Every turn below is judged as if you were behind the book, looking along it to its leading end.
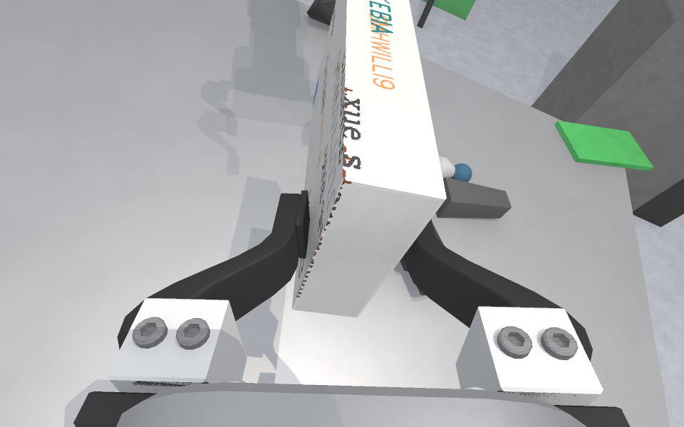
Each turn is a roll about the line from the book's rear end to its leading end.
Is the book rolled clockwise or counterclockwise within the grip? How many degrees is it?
15° clockwise
